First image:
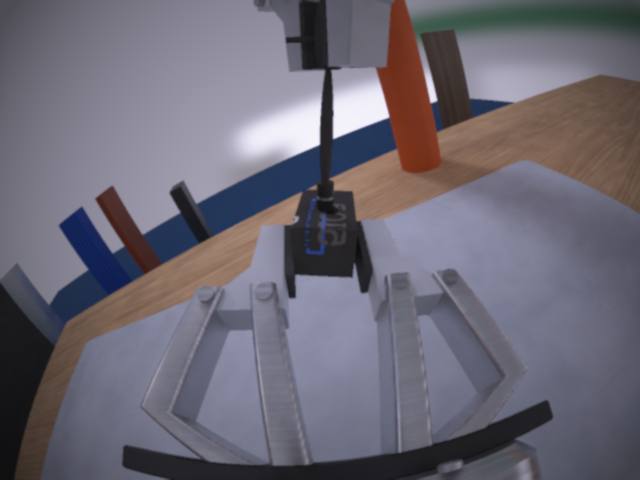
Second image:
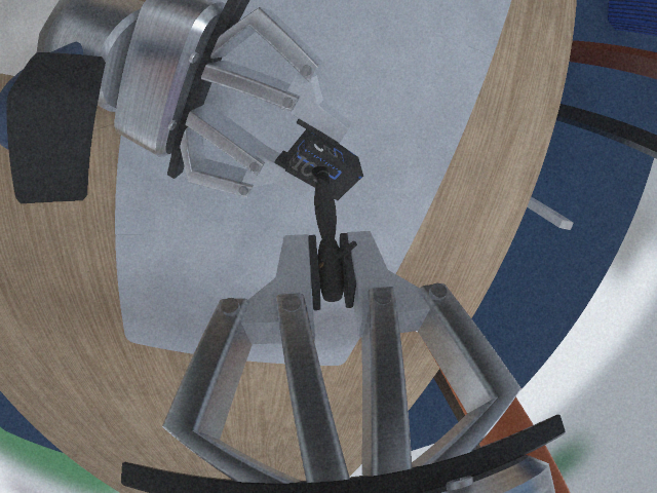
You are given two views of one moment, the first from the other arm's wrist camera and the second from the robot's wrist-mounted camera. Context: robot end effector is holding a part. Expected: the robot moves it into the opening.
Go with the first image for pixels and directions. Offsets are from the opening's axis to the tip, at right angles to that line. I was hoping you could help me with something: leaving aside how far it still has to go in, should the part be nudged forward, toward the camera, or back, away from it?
forward
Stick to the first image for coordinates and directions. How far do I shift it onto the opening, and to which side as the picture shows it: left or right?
1.5 mm to the right
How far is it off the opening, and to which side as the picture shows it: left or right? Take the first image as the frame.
1.5 mm to the left
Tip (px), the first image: [324, 208]
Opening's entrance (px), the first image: [329, 210]
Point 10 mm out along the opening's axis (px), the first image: [330, 178]
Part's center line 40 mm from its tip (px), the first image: [328, 70]
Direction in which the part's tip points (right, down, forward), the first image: [-0.02, 0.86, 0.50]
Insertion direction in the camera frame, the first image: [-0.02, 0.86, 0.50]
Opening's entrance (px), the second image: [318, 172]
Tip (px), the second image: [322, 170]
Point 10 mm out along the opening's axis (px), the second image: [319, 186]
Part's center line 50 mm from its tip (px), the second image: [330, 267]
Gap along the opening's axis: 0.1 mm
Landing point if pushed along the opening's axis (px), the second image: [322, 170]
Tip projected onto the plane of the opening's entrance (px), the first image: [324, 208]
